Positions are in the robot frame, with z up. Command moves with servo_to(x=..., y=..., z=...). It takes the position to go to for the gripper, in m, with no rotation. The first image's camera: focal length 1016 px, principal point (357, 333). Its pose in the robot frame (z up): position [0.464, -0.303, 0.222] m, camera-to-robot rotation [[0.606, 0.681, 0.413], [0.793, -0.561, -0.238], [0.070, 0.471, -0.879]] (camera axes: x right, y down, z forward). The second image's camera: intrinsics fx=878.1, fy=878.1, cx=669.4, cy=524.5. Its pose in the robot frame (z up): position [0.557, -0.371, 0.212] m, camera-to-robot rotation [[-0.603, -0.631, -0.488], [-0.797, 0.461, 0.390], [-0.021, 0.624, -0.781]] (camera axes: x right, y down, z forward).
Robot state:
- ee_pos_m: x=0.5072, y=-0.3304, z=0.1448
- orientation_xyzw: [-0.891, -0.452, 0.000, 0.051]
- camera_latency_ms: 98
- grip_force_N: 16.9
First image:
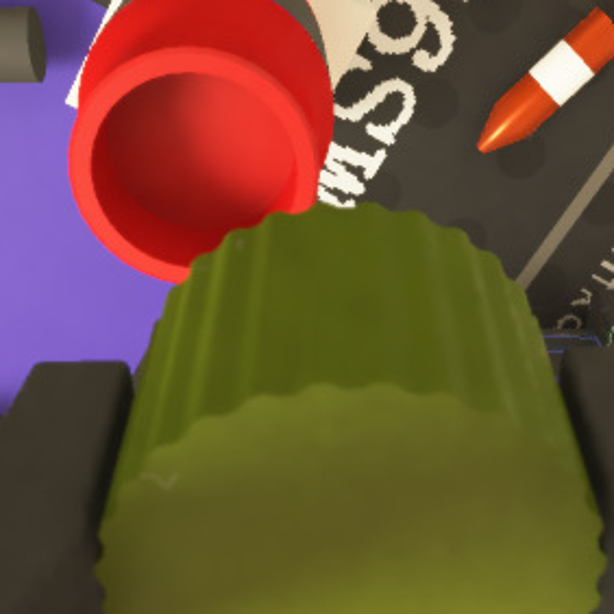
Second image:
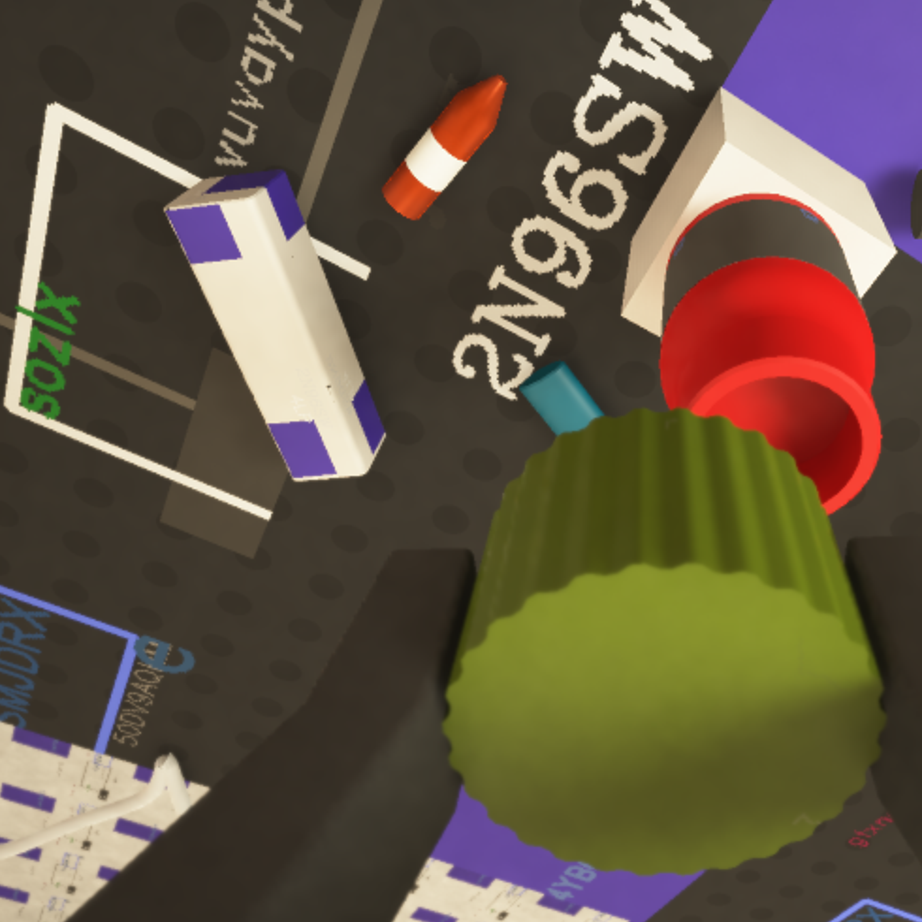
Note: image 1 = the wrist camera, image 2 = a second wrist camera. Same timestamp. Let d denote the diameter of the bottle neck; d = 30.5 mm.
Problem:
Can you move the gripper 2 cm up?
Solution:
servo_to(x=0.5072, y=-0.3304, z=0.1648)
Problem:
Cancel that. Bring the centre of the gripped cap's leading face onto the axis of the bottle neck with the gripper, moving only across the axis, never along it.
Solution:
servo_to(x=0.4905, y=-0.3381, z=0.1448)
